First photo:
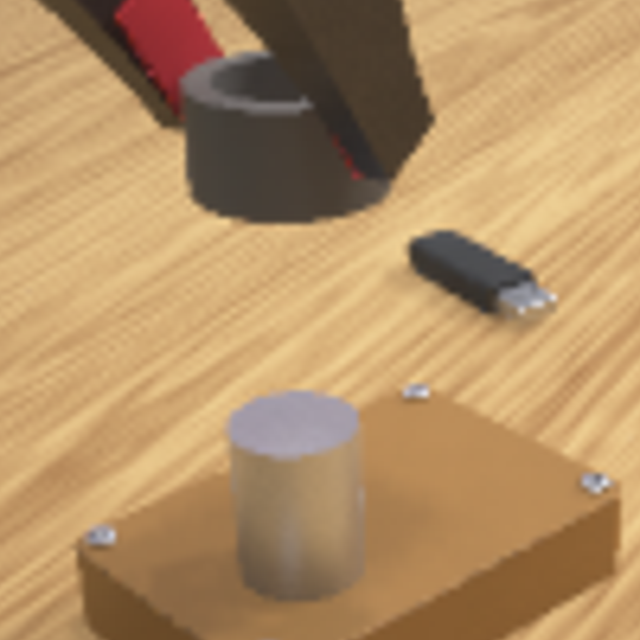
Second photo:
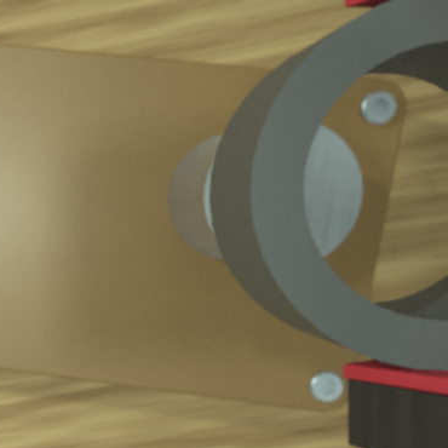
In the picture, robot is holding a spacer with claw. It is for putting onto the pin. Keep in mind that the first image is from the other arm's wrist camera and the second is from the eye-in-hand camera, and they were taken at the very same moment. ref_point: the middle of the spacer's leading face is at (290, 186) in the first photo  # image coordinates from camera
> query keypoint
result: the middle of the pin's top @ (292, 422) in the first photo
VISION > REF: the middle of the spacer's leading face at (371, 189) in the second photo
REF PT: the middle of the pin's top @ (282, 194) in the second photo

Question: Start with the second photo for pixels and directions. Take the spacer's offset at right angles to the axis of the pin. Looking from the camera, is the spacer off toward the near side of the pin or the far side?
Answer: Near side

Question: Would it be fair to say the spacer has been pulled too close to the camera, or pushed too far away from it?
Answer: pulled
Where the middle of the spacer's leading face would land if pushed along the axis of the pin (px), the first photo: (306, 414)
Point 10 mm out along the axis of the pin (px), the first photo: (289, 374)
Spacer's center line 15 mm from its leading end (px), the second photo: (428, 184)

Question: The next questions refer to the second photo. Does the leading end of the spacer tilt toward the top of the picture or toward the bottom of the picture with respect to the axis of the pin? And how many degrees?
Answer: Down, 1 deg
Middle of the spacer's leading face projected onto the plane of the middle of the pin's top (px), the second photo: (258, 195)
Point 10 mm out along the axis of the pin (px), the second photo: (302, 193)

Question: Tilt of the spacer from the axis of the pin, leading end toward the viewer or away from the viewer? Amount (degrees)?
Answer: Away, 2 deg

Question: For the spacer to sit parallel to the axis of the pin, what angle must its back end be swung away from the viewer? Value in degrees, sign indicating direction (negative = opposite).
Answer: 2

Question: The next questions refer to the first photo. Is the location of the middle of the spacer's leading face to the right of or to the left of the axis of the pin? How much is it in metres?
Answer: Right, 0.0026 m

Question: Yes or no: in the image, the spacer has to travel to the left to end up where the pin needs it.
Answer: Yes

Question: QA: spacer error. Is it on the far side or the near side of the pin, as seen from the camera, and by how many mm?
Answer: Far side, 2.7 mm

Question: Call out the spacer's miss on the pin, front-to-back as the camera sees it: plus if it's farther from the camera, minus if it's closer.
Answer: +2.7 mm
